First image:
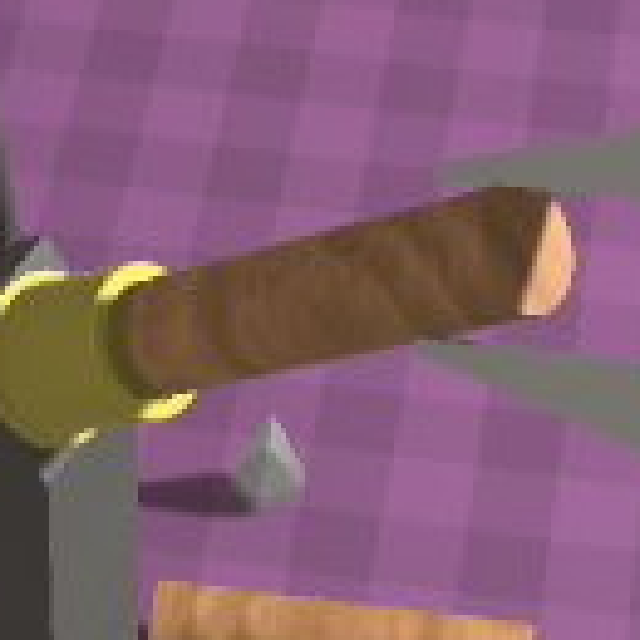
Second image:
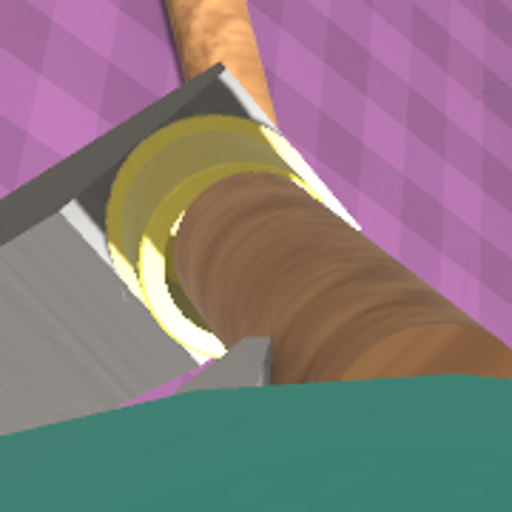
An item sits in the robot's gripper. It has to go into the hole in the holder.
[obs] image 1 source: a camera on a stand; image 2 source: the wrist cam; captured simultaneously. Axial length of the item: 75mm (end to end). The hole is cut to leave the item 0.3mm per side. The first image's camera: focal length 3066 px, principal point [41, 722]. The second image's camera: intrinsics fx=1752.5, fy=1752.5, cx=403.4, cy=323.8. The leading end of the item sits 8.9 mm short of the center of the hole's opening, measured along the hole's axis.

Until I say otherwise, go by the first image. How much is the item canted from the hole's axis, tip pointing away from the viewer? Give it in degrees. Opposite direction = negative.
+1
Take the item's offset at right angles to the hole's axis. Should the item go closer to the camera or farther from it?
Farther
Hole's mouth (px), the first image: [150, 341]
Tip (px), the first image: [171, 334]
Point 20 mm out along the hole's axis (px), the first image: [237, 325]
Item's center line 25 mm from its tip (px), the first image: [280, 307]
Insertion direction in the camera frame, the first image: [-0.67, 0.03, 0.74]
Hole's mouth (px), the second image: [241, 263]
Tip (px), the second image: [253, 250]
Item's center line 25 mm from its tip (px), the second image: [298, 297]
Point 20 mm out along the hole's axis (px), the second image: [268, 304]
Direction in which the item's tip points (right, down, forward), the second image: [-0.28, -0.25, 0.93]
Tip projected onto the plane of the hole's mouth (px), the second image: [241, 234]
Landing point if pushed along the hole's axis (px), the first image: [133, 341]
